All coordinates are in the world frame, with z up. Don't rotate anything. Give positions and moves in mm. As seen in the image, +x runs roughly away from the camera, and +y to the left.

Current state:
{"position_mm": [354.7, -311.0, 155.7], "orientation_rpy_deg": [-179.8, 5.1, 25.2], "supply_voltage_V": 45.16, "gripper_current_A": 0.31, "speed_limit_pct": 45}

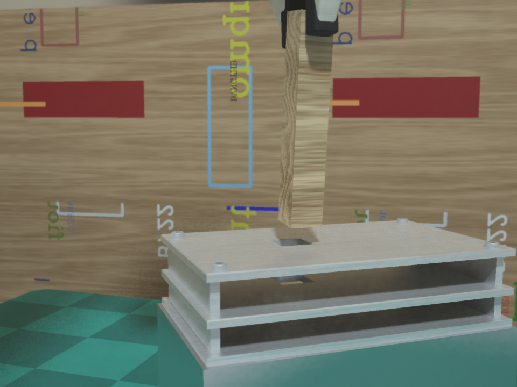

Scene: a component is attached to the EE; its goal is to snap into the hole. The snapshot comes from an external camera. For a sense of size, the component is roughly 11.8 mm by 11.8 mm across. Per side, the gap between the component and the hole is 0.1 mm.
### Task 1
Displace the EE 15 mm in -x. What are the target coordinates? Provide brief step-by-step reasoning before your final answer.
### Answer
Now at [354.7, -311.0, 155.7]
Move by [-15.0, 0.0, 0.0]
x: 354.7 - 15.0 = 339.7
y: -311.0 + 0.0 = -311.0
z: 155.7 + 0.0 = 155.7
=> [339.7, -311.0, 155.7]
